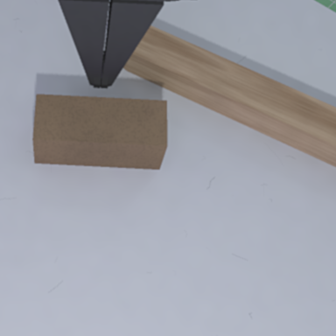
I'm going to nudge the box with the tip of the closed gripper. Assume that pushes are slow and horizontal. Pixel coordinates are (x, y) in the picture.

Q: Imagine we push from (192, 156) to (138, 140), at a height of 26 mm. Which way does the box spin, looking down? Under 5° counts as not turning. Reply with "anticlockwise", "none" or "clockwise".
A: none
